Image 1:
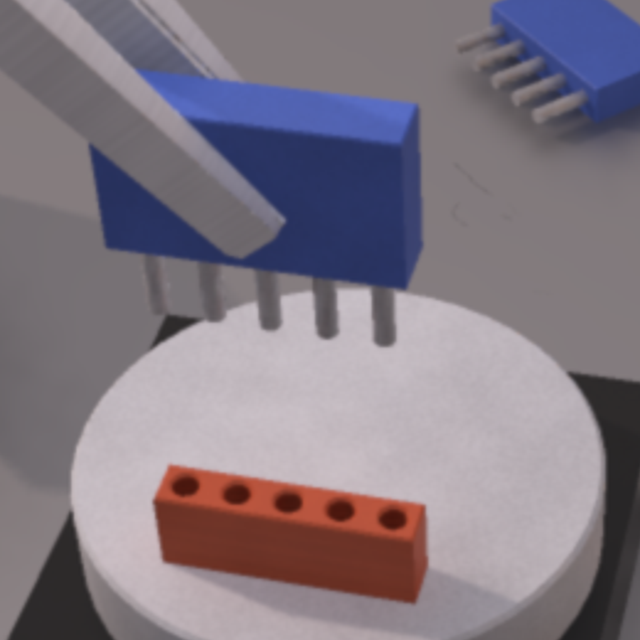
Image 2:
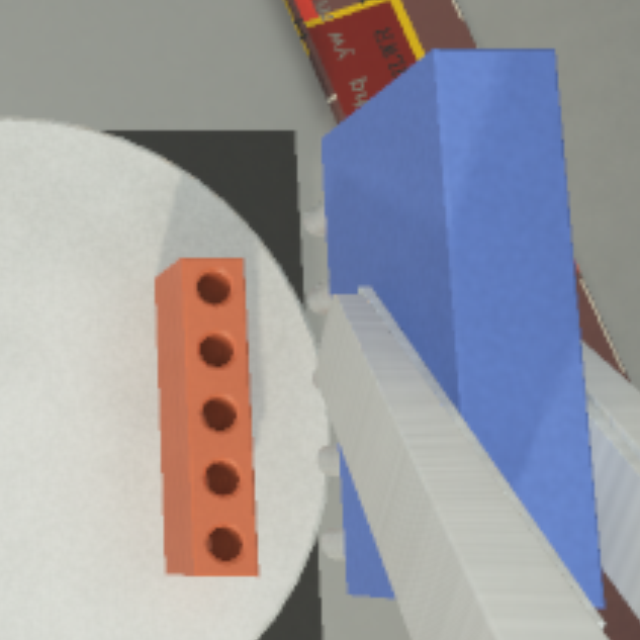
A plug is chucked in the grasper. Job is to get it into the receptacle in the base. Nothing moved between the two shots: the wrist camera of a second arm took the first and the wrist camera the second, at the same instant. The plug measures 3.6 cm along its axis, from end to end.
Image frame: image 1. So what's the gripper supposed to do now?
It's lined up and straight, so guide it straight in.
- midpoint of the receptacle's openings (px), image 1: (288, 500)
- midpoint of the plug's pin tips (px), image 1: (271, 323)
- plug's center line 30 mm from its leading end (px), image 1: (253, 143)
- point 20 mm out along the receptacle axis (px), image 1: (279, 402)
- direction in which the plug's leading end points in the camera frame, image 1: [0.02, 0.70, 0.71]
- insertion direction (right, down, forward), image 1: [0.02, 0.70, 0.71]
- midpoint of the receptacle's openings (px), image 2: (220, 413)
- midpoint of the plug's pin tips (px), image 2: (328, 379)
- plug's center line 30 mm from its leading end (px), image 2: (476, 330)
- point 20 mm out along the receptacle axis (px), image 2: (275, 395)
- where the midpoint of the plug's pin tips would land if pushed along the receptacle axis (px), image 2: (221, 413)
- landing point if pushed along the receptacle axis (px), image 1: (288, 501)
